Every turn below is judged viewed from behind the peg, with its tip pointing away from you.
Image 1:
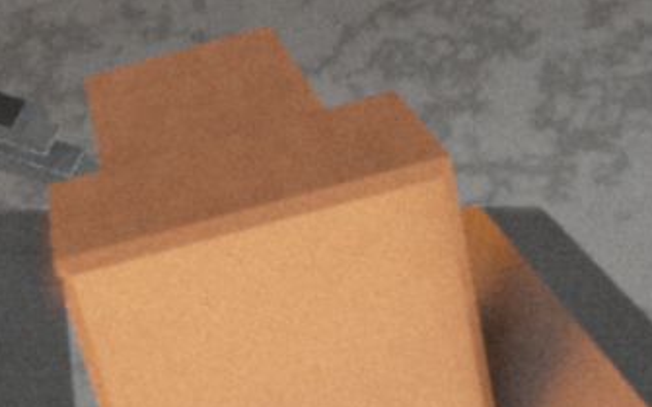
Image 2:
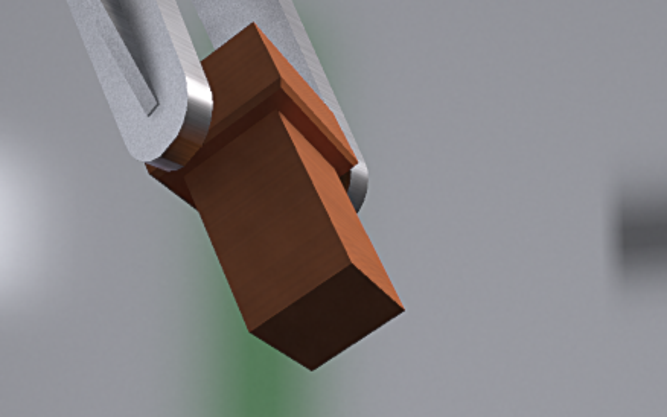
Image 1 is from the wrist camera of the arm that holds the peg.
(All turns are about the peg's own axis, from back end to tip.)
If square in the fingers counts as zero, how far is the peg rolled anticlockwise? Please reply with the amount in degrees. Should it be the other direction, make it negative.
16
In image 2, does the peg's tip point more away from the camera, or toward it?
toward
